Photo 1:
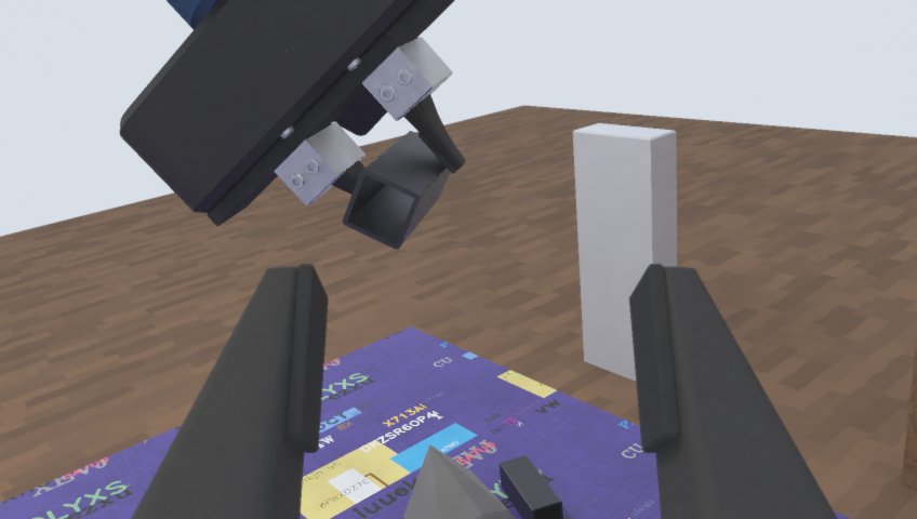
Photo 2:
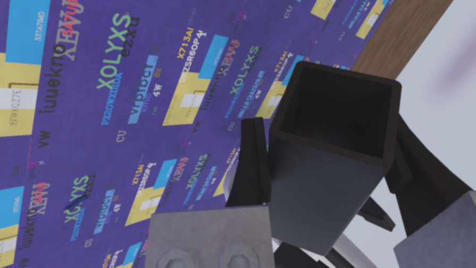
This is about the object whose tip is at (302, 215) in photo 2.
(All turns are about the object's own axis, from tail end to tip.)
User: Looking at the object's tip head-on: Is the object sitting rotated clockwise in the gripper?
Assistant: No

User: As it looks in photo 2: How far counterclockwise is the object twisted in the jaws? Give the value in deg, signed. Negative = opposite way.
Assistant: -24.3
